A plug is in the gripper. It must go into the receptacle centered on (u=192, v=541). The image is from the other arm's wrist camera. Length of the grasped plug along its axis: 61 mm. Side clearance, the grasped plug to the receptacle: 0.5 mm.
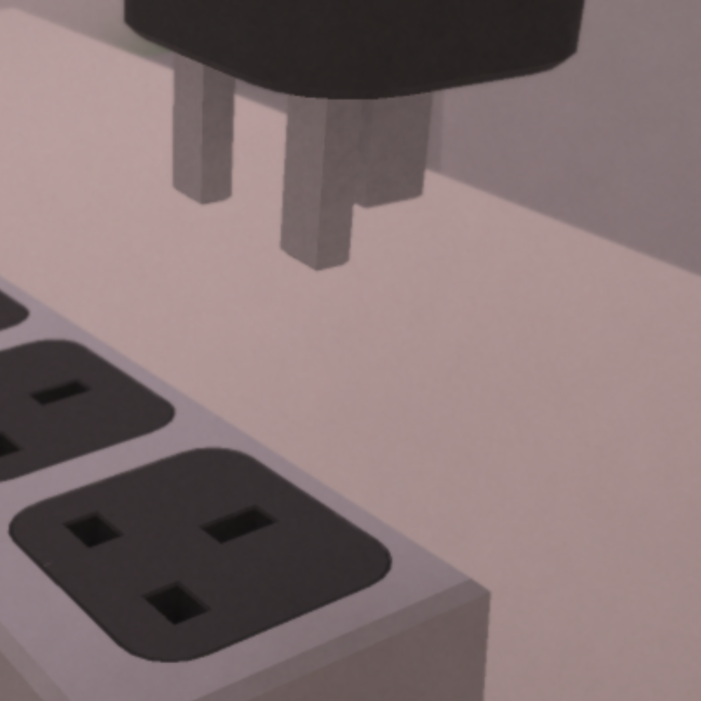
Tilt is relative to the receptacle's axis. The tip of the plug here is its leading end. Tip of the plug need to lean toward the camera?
Yes

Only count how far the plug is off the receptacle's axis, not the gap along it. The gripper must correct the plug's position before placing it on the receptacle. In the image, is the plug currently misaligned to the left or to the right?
To the right

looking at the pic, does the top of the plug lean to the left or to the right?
right

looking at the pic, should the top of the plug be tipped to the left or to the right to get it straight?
left

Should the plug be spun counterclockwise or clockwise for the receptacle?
Counterclockwise

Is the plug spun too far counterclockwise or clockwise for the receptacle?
Clockwise

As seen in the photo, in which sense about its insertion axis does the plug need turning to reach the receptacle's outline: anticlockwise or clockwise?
anticlockwise

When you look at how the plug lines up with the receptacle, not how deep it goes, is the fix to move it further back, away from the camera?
Yes

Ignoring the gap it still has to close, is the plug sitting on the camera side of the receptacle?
Yes

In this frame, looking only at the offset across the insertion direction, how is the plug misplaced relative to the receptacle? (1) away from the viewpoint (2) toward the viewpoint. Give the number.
2
